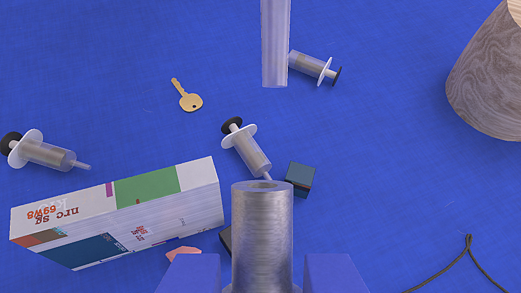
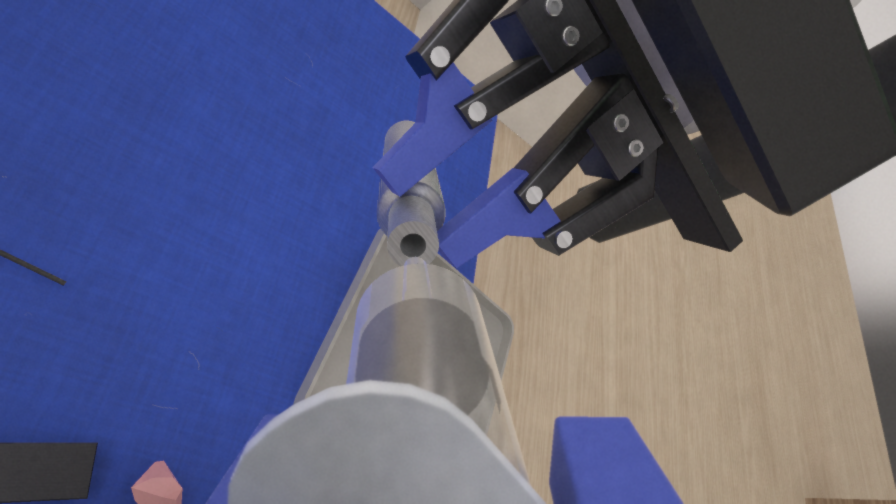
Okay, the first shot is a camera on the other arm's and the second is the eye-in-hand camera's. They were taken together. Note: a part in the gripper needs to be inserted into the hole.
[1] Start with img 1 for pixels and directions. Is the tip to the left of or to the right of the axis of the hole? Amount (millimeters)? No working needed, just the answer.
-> 2.2 mm right
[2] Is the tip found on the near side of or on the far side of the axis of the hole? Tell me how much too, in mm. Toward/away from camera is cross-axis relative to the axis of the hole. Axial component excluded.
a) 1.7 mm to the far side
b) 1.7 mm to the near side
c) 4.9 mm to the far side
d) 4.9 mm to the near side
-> b
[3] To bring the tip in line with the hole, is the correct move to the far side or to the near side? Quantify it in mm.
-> 1.7 mm to the far side
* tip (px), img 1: (274, 86)
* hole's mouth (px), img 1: (262, 185)
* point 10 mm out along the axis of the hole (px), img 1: (262, 132)
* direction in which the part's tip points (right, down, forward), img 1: [-0.01, 1.00, 0.07]
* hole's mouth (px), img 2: (413, 245)
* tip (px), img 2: (415, 267)
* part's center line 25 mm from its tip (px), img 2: (419, 332)
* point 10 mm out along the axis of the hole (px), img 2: (414, 263)
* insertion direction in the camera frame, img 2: [-0.08, -0.37, 0.92]
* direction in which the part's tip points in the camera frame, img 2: [-0.08, -0.36, 0.93]
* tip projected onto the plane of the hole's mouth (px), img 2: (413, 234)
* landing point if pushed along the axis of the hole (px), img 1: (274, 187)
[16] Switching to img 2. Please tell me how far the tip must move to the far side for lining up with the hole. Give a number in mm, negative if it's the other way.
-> 2.8
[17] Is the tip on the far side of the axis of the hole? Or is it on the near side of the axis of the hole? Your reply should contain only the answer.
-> near side
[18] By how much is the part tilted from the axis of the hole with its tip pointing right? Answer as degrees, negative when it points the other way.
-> -0.1
